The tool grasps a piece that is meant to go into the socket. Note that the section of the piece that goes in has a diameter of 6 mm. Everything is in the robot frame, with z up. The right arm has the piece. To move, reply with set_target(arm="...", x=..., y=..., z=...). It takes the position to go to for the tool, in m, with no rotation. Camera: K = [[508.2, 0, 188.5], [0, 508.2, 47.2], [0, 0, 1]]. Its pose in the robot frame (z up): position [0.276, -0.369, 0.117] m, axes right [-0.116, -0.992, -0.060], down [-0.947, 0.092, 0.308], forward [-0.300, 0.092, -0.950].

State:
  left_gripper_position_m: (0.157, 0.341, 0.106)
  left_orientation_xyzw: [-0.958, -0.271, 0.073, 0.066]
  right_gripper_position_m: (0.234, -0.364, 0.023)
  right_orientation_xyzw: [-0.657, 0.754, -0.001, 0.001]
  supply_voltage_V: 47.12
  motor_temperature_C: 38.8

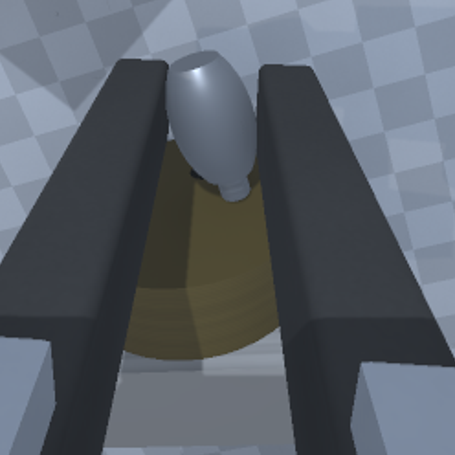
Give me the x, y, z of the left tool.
(0.157, 0.341, 0.106)
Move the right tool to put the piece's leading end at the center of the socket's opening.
set_target(arm="right", x=0.233, y=-0.357, z=0.013)
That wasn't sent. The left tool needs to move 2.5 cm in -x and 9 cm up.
set_target(arm="left", x=0.132, y=0.341, z=0.196)
